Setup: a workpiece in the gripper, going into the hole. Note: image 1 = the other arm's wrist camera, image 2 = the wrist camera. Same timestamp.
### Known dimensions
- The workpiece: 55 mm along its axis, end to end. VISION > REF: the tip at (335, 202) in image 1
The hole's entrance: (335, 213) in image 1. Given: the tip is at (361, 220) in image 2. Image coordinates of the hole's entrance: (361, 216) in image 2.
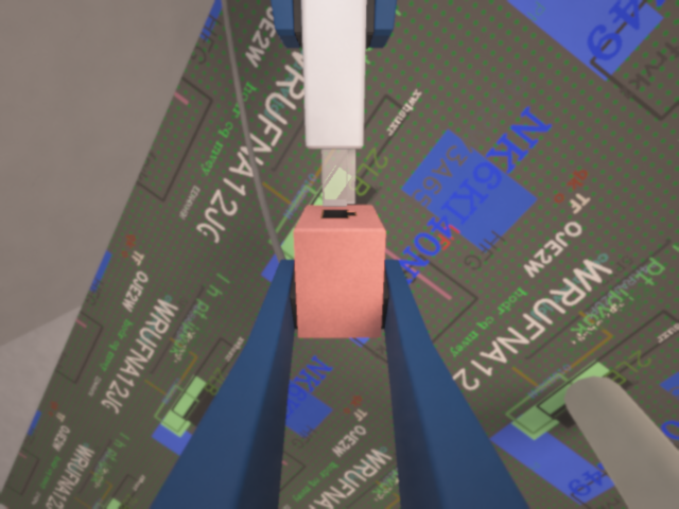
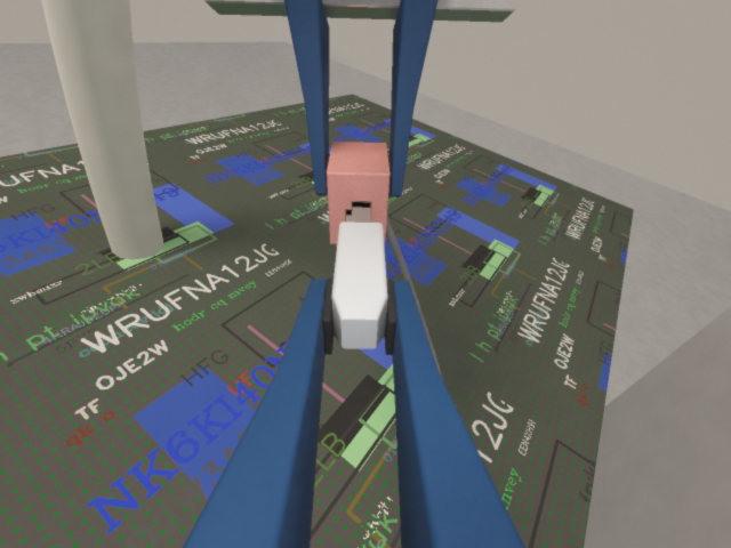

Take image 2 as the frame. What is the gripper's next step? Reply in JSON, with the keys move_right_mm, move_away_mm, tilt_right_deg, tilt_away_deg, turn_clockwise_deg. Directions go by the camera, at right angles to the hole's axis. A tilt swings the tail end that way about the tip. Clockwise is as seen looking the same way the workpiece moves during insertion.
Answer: {"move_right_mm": 0.0, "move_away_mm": 0.0, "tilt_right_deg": 0, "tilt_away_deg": 0, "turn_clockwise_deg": 0}
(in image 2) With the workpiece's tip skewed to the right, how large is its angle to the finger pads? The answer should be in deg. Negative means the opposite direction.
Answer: 0
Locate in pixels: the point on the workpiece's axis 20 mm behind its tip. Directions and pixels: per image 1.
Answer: (334, 127)
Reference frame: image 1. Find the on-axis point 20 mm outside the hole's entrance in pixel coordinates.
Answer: (334, 140)
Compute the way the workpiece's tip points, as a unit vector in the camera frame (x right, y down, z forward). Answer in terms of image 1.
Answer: [0.00, 0.94, 0.33]
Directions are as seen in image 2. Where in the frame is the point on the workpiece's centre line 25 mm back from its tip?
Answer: (360, 262)
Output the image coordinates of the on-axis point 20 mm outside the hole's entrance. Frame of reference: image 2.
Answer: (360, 247)
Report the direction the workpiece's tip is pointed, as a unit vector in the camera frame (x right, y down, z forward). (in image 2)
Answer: [0.00, -0.64, 0.77]
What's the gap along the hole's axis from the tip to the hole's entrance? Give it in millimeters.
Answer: 3.2 mm
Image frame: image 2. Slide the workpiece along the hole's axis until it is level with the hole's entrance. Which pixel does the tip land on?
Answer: (361, 216)
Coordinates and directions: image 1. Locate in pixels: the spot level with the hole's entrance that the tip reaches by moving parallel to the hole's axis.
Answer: (335, 213)
